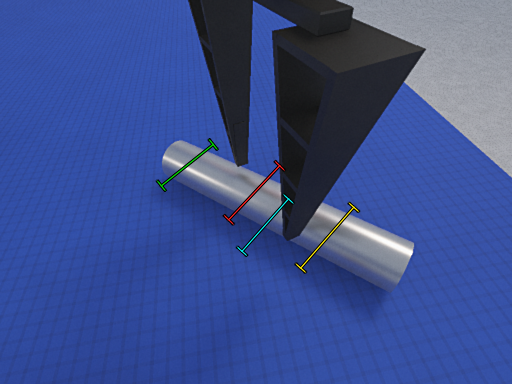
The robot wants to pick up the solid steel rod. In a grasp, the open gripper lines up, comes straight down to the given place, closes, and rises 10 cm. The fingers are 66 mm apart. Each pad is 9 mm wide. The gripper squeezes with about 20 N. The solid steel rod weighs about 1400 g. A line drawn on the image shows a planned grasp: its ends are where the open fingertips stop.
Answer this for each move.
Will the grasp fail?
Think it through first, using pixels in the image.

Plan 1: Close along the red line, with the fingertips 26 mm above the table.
Open fingertips: [228, 219] and [279, 165]
Way in: clear.
The fingers overlap it by 8 mm from their tips.
They meet a corner or a slope.
That's too steep for friction to hold.
Answer: Yes.
